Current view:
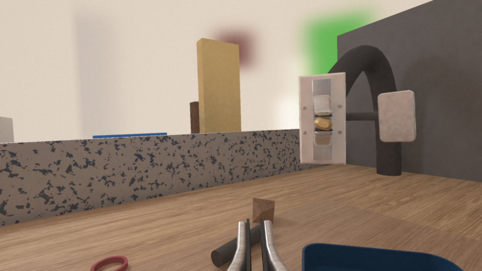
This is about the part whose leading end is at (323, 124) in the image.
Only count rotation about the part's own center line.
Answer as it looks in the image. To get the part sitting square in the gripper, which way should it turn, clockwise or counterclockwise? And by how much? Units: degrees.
17.3° counterclockwise
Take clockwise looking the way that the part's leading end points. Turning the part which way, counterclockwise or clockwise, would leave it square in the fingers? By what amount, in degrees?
17.3° clockwise
